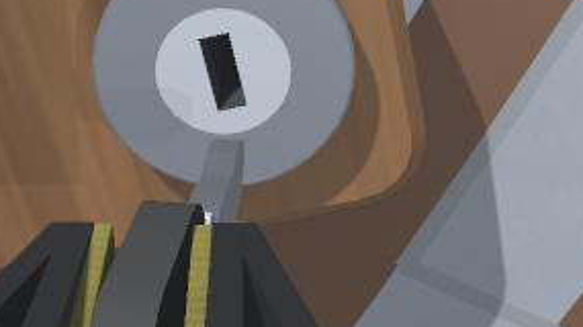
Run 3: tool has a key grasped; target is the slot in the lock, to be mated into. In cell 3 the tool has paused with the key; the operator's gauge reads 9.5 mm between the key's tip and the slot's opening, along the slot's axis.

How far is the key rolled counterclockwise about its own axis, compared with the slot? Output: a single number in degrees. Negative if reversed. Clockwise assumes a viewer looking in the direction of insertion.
-13
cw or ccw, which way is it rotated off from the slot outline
cw
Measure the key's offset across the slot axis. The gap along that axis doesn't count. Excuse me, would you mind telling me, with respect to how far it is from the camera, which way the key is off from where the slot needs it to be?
Too far from the camera
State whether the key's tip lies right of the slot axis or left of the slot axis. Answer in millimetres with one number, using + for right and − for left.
1.1
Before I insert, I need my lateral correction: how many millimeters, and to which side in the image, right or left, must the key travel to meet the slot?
1.1 mm, left
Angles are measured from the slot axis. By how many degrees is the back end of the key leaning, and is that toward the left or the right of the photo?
7°, toward the left.
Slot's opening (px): (223, 72)
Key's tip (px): (229, 150)
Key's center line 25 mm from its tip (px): (179, 298)
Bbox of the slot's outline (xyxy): [198, 32, 247, 111]
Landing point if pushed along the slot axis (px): (231, 109)
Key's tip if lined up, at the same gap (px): (220, 111)
